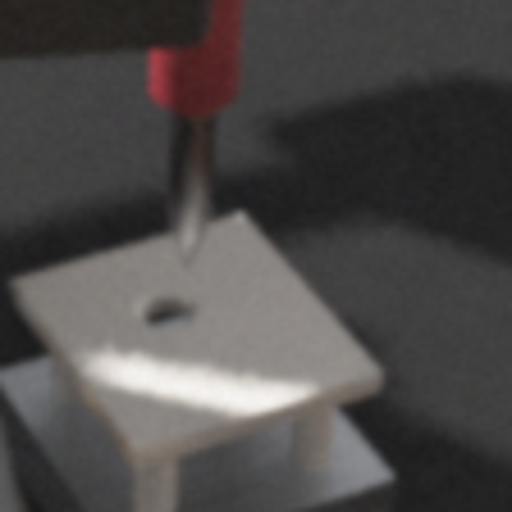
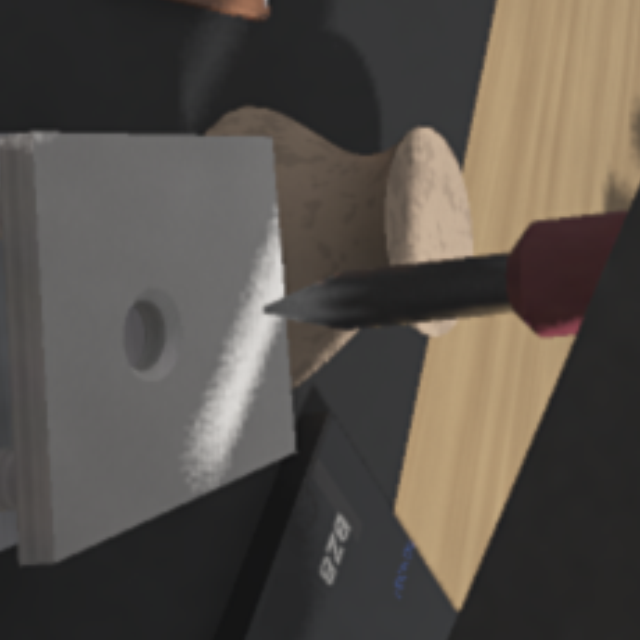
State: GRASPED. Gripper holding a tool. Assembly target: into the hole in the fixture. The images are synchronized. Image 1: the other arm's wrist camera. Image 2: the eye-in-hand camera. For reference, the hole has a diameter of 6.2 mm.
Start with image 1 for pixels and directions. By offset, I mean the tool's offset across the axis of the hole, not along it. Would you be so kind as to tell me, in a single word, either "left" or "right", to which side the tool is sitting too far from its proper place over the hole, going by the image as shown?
right

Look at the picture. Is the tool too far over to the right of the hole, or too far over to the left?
right

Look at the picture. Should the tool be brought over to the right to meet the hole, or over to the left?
left

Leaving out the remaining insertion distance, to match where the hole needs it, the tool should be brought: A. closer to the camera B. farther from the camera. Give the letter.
B

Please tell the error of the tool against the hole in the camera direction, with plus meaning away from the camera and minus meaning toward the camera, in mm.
-2.5 mm

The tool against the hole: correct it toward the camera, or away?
away
